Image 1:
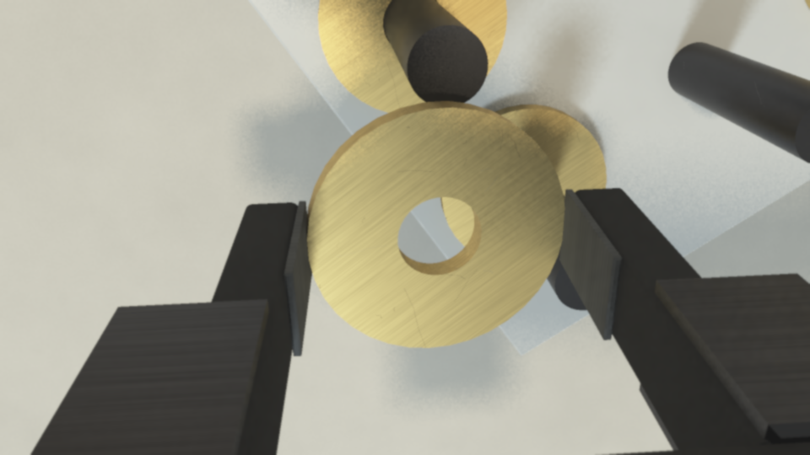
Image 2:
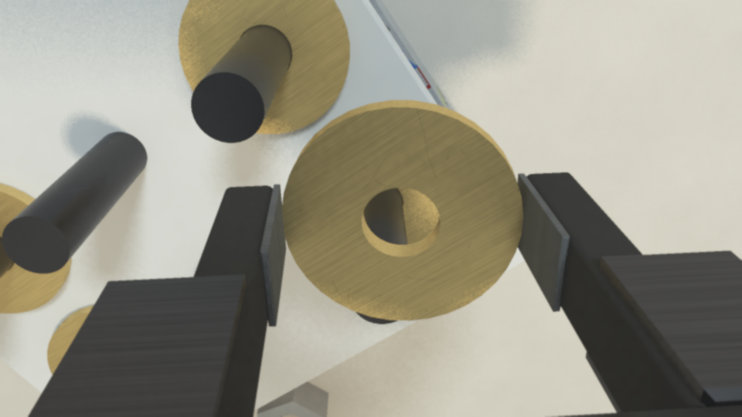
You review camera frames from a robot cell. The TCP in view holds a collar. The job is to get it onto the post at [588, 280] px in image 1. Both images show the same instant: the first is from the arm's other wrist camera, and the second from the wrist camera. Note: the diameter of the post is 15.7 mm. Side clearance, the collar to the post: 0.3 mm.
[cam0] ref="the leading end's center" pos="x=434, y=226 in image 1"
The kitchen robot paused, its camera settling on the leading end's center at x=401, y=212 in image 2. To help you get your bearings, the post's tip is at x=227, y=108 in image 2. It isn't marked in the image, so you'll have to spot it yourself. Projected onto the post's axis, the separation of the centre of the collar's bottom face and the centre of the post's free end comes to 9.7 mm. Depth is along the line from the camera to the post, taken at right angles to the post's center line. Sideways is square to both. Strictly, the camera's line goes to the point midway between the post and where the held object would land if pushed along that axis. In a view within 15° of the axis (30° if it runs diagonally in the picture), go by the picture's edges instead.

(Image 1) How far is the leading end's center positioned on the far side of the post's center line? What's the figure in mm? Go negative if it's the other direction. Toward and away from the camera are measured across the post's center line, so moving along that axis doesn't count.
-35.4
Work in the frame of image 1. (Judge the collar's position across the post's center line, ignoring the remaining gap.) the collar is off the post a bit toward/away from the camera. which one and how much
toward, 35.4 mm
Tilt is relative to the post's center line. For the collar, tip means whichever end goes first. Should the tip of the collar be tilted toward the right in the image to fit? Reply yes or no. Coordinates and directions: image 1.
yes
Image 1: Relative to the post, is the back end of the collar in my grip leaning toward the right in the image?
Yes
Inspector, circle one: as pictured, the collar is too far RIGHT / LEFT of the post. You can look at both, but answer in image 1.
Left
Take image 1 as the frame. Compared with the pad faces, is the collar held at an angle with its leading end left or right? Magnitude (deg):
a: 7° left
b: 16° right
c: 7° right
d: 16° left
a
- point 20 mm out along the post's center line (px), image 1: x=623, y=330
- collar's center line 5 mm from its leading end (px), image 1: x=440, y=237
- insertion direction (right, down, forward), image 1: [-0.10, -0.43, 0.90]
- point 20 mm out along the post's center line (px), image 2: x=206, y=140
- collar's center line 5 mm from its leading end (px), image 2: x=400, y=223
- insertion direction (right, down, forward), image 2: [0.00, -0.44, 0.90]
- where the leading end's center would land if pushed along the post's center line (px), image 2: x=399, y=193
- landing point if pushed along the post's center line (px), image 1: x=427, y=206
